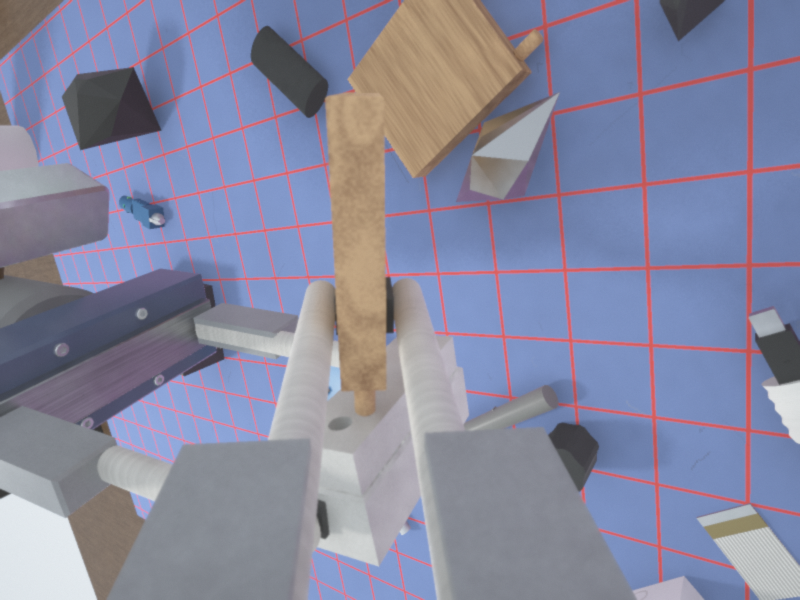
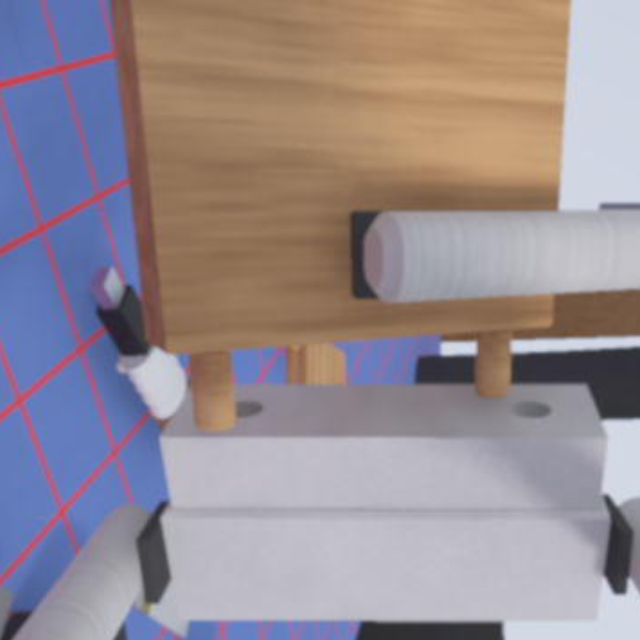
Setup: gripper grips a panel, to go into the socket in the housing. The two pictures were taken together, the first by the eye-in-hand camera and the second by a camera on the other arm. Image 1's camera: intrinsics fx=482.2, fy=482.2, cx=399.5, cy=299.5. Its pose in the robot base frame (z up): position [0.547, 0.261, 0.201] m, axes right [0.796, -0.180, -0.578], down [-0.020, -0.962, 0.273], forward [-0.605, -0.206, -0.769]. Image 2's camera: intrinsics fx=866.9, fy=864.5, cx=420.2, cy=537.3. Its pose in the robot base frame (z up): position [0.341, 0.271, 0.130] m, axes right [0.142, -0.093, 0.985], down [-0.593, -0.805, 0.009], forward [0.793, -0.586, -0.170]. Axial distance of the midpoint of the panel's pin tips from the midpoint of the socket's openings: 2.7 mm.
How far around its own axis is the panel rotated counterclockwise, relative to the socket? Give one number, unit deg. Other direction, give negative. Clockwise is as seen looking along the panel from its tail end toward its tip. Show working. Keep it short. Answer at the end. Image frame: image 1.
Across its tip, its midline runs from (357, 366) to (374, 366)
Matched to the socket, that would run from (358, 364) to (373, 368)
So it's rolled about 29° counterclockwise
Final answer: 29

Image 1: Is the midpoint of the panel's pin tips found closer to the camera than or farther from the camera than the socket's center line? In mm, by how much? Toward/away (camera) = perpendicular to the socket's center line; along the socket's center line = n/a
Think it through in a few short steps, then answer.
Image 1: tip at (366, 366), socket at (381, 380)
Image 2: tip at (364, 410), socket at (386, 409)
Let g be the gap along the axis, d the offset away from image 1's camera, and s the offset to the right in image 1
s ≈ -3.6 mm
In image 1 it looks 5.1 mm out along the axis: 0.89 g + 0.46 d + 0.01 s = 5.1
In image 2 it looks -3.1 mm across the axis (right is positive): -0.85 d - 0.53 s = -3.1
Solving: g = 2.7 mm, d = 5.9 mm
Final answer: Farther, 5.9 mm

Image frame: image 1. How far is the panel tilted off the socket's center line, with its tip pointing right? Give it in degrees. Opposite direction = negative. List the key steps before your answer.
Tip at (366, 366)
50 mm back along its center line: (361, 201)
If it were straight, that would be at (332, 201)
The difference has a component of 28.4 px right
At about 3.78 px/mm, that's 28.4 / 3.78 = 7.5 mm
Its tail end leans asin(7.5 / 50) = 9° that way, so its tip points left
Final answer: -9

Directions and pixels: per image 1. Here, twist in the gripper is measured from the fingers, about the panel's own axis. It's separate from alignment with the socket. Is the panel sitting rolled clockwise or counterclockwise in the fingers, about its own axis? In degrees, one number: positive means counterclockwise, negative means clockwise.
-2

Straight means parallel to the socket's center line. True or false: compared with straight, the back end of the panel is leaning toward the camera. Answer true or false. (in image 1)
true

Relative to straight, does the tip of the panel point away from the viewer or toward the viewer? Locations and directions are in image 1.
away

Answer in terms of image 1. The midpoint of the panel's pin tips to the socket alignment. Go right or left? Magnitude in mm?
Right, 3.6 mm

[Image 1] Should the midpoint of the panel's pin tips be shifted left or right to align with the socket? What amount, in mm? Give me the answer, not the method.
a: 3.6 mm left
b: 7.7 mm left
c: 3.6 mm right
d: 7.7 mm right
c
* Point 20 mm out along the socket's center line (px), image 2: (383, 278)
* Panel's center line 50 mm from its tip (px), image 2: (357, 15)
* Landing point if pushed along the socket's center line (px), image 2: (365, 426)
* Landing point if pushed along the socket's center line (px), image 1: (367, 374)

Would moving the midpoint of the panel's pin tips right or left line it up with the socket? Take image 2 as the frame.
Right

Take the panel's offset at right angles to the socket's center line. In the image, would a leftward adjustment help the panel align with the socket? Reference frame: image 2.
No
